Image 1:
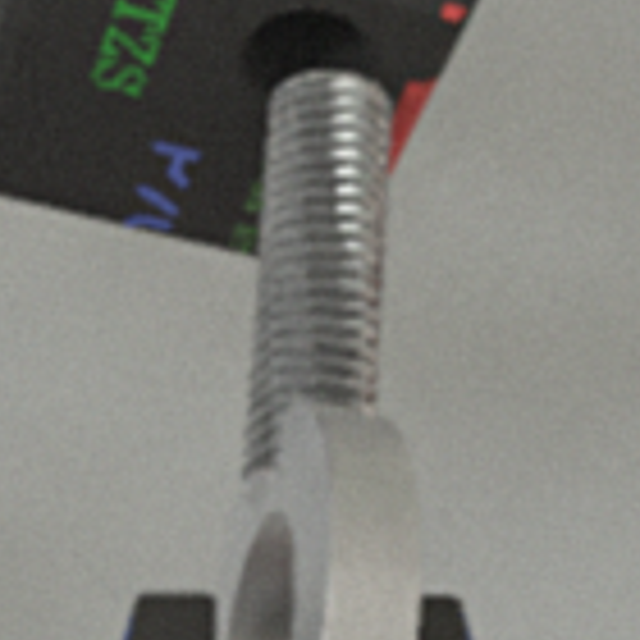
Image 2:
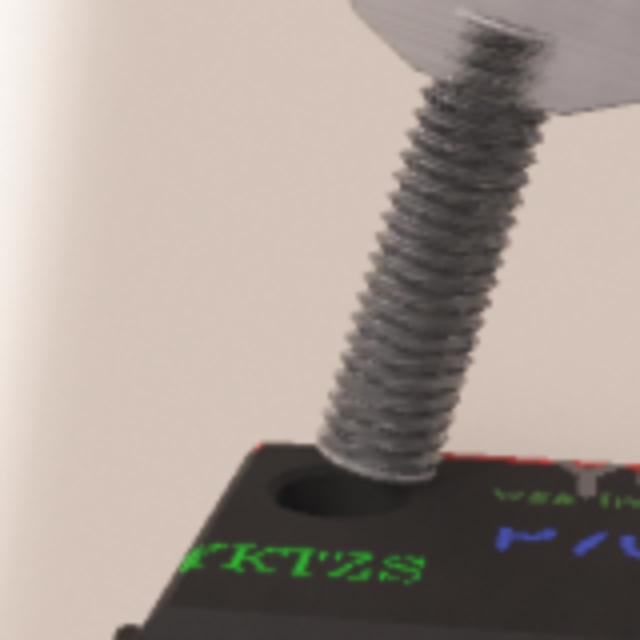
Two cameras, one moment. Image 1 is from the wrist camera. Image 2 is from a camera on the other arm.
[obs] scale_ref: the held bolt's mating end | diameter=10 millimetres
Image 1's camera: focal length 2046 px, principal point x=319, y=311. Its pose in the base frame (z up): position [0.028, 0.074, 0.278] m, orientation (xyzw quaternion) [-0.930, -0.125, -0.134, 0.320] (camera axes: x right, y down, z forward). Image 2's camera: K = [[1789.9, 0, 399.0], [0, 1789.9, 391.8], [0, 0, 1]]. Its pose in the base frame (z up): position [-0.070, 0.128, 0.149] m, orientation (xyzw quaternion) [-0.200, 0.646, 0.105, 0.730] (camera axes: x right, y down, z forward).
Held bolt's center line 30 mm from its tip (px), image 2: x=491, y=82
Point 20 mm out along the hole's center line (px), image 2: x=344, y=231
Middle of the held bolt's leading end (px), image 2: x=374, y=458
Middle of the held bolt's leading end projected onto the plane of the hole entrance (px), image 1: x=331, y=90
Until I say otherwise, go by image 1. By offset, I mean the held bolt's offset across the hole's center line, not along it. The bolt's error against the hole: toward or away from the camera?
Away
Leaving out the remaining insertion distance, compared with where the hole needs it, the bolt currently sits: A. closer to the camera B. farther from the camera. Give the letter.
B
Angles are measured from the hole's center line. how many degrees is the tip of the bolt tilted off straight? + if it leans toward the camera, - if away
+15°
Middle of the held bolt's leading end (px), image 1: x=331, y=103
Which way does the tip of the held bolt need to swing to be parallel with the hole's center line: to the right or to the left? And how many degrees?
Left, 3°
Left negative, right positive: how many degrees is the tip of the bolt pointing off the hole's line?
3°
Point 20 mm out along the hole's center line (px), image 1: x=305, y=239
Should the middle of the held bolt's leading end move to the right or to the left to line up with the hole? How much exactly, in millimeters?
Left, 2.0 mm
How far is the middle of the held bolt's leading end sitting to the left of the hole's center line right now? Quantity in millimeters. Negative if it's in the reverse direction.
-2.0
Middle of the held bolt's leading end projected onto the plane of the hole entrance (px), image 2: x=374, y=478
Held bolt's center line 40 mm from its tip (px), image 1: x=301, y=567
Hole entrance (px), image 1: x=307, y=62
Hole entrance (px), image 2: x=341, y=489
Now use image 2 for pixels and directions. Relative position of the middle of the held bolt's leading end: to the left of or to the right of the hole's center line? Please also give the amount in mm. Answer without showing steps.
Right, 2.5 mm
